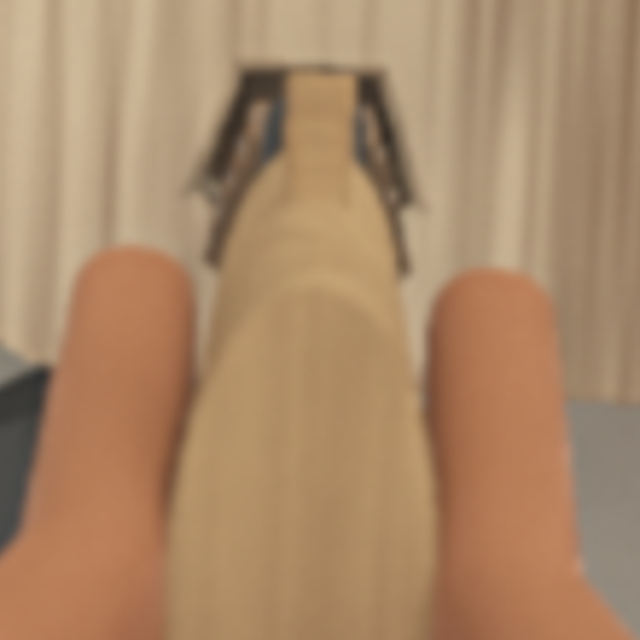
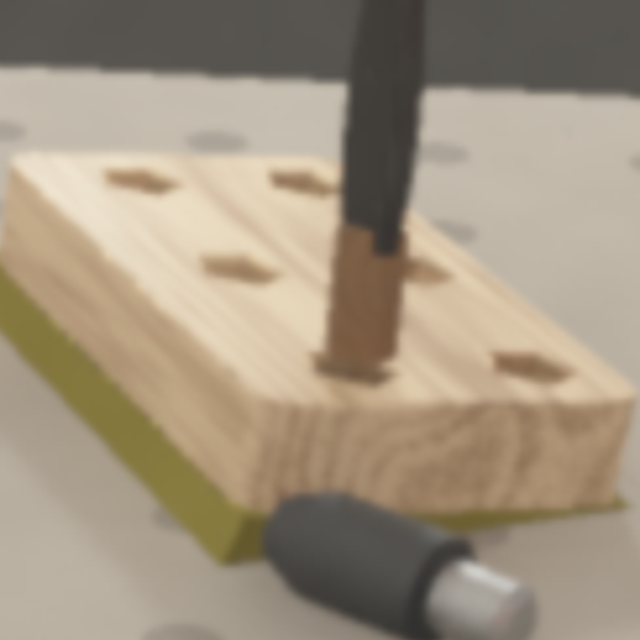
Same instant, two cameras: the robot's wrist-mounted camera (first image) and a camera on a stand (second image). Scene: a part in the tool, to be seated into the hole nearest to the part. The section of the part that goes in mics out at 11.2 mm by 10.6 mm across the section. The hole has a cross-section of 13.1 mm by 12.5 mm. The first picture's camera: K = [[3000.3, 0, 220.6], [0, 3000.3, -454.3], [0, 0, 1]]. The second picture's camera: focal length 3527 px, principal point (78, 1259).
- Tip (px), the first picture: (309, 185)
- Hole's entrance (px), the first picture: (306, 166)
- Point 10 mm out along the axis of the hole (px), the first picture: (303, 220)
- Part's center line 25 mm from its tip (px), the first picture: (308, 250)
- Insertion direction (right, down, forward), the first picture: [0.05, -0.10, 0.99]
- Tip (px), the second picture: (357, 358)
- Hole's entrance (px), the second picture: (352, 368)
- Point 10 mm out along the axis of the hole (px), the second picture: (364, 302)
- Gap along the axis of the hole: 1.8 mm
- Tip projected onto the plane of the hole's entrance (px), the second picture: (355, 369)
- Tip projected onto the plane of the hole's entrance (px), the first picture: (310, 176)
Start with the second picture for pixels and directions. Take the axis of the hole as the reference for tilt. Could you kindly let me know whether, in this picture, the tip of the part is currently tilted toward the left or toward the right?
The tip is tilted toward the right.
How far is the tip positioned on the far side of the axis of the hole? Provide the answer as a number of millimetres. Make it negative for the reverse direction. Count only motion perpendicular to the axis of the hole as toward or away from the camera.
-0.4
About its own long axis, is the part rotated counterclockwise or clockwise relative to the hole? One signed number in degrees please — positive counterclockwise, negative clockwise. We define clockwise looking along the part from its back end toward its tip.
0
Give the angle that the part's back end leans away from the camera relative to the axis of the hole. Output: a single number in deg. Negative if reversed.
9
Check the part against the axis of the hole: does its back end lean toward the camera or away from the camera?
Away
